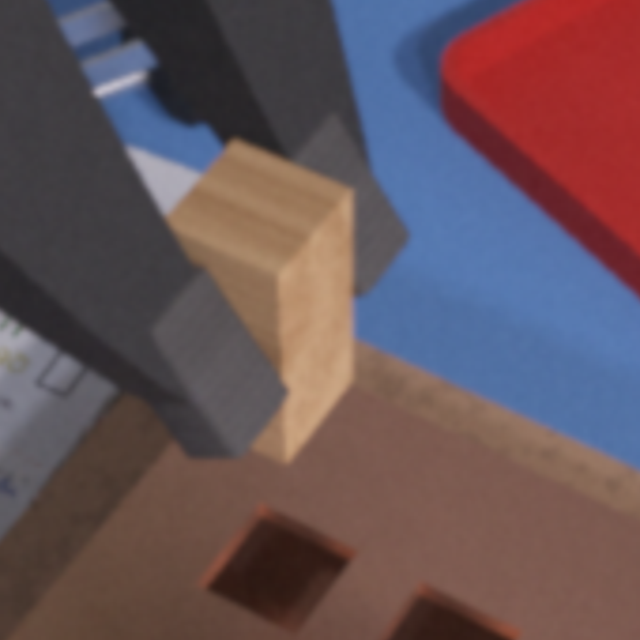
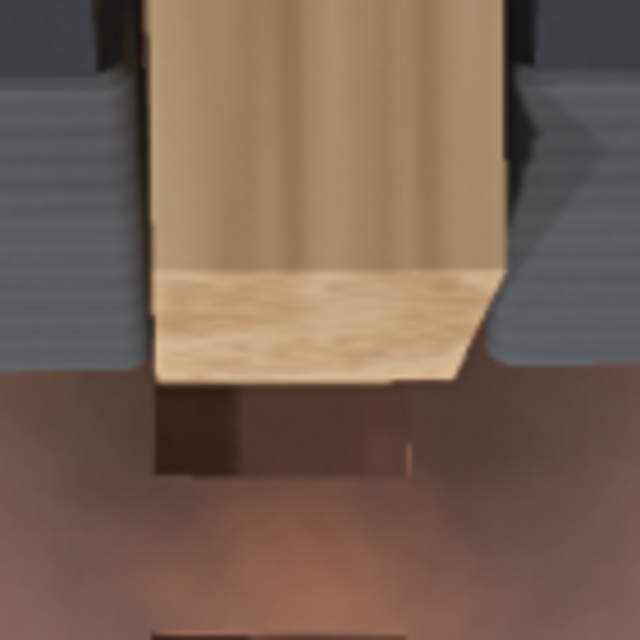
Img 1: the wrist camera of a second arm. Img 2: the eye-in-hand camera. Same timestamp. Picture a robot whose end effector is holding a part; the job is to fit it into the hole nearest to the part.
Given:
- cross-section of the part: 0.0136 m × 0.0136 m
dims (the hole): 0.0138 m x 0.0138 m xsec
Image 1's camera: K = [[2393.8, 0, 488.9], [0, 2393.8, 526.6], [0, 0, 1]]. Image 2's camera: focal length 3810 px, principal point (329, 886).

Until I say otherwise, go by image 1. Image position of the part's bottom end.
(265, 396)
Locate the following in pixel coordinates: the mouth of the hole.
(278, 567)
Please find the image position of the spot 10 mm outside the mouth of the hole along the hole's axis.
(273, 517)
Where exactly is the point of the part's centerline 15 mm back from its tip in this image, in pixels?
(260, 301)
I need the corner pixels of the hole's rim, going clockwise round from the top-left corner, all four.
(260, 502), (359, 551), (295, 635), (196, 584)
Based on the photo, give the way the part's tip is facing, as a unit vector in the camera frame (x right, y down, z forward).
[-0.04, 0.61, 0.79]
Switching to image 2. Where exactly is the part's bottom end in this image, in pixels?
(302, 233)
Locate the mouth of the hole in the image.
(282, 349)
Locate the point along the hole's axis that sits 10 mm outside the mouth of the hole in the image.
(281, 319)
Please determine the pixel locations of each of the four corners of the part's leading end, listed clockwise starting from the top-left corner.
(153, 87), (448, 86), (451, 380), (156, 382)
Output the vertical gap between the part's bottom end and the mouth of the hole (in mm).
30
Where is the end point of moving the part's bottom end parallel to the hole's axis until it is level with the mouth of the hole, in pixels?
(303, 339)
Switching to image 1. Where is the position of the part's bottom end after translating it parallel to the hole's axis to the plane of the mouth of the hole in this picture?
(279, 558)
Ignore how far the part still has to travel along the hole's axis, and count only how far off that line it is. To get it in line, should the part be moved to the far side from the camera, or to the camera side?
To the camera side, 1 mm.
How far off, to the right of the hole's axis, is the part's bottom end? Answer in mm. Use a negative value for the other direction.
0
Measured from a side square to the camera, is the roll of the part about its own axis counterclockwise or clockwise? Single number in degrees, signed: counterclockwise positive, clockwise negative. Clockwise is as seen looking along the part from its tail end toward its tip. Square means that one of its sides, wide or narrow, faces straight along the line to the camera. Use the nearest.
-34
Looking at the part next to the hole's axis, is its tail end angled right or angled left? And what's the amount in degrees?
1 degree right
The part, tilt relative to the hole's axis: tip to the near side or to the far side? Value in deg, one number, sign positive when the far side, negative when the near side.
-1
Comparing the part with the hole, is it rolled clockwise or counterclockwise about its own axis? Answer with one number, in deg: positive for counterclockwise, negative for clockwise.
1
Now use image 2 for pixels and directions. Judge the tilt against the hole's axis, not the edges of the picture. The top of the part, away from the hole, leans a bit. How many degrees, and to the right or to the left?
2° to the right
